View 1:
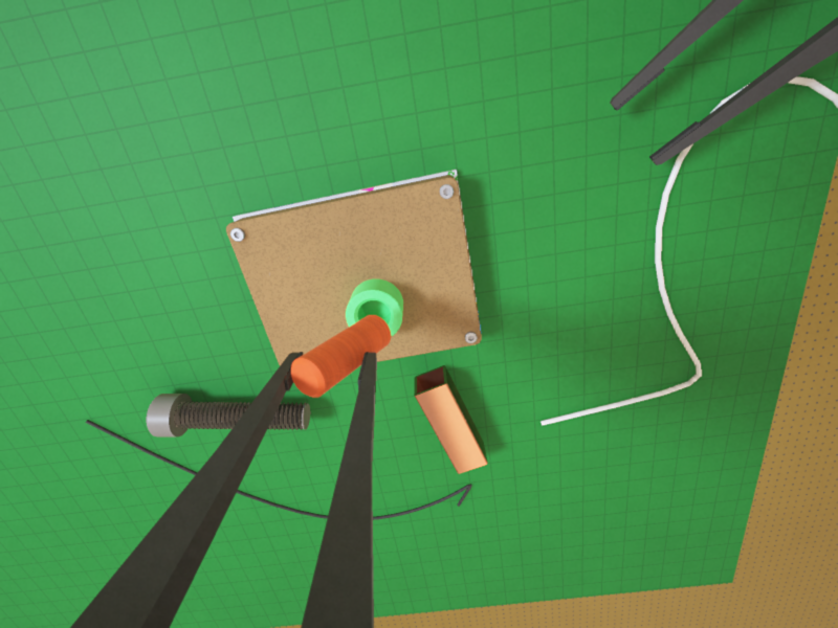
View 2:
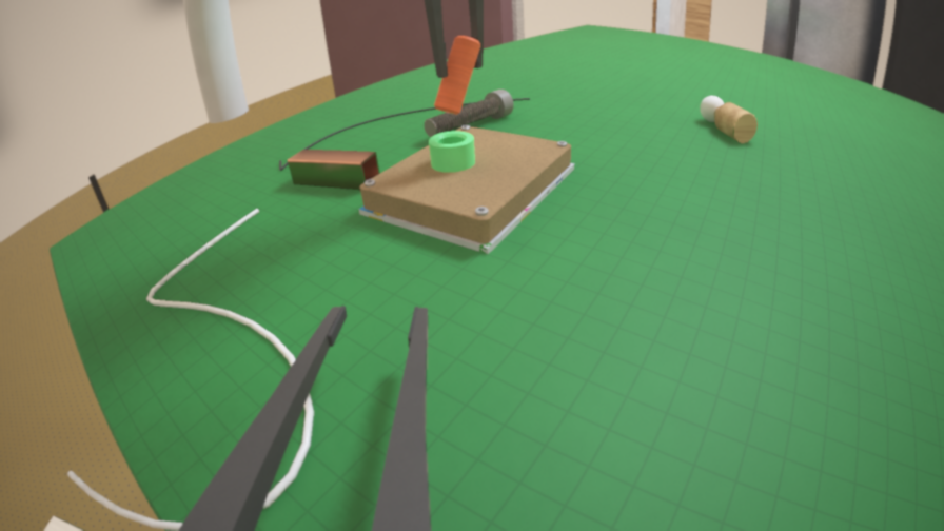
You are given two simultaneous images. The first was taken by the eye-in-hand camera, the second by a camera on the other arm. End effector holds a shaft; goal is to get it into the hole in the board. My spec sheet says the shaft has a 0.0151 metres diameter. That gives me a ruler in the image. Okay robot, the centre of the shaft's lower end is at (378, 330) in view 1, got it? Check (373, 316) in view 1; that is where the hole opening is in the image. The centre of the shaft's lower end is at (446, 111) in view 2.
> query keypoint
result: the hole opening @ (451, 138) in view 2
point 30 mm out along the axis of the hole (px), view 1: (366, 348)
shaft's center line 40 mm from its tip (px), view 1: (312, 374)
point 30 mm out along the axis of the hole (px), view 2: (446, 89)
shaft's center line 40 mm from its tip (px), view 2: (466, 45)
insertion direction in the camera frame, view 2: [0.06, 0.80, 0.60]
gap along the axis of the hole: 17.9 mm
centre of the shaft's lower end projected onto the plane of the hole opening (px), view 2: (448, 141)
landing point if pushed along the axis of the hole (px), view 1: (381, 312)
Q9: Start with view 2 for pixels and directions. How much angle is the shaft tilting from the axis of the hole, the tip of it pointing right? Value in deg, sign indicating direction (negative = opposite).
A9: -21
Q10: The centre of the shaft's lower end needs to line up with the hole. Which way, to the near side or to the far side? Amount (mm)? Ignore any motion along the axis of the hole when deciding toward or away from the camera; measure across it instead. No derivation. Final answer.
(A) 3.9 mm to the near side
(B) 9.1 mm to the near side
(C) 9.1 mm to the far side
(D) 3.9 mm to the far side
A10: D
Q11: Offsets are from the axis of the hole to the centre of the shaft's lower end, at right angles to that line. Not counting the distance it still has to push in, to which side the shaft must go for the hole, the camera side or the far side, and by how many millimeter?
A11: To the far side, 3.9 mm.
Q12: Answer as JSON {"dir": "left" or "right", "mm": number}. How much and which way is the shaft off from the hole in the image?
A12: {"dir": "left", "mm": 1.4}
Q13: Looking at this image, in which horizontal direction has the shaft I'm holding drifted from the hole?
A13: To the left.
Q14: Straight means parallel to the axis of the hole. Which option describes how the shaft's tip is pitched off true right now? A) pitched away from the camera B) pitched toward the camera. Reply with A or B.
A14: B
